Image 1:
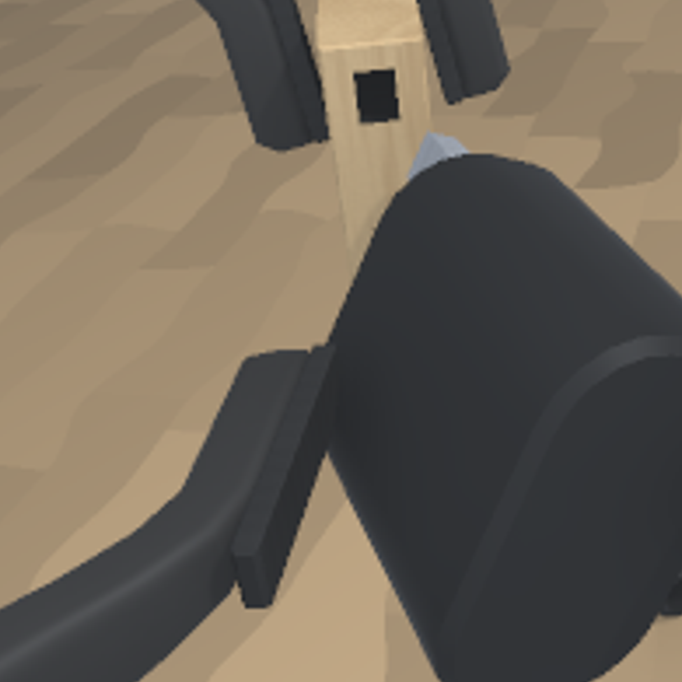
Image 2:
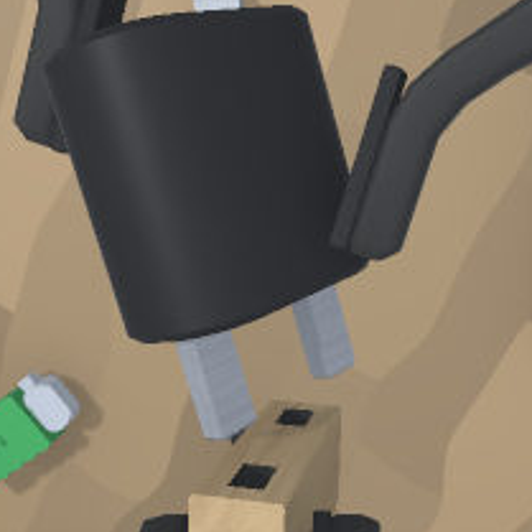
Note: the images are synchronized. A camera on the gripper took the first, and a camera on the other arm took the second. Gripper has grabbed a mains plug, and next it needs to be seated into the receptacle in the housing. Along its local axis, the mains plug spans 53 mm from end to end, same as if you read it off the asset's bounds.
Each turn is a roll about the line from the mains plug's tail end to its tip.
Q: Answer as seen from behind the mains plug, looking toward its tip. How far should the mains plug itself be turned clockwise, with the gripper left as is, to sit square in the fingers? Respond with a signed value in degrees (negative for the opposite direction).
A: -29
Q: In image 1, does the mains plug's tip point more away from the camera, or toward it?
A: away
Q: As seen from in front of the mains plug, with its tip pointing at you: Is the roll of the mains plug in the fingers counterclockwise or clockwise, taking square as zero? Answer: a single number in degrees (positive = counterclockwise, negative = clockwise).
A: 29
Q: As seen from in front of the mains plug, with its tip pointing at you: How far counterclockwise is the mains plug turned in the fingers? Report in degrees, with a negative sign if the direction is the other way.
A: 29
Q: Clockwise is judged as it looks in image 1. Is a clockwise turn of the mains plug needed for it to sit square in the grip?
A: no
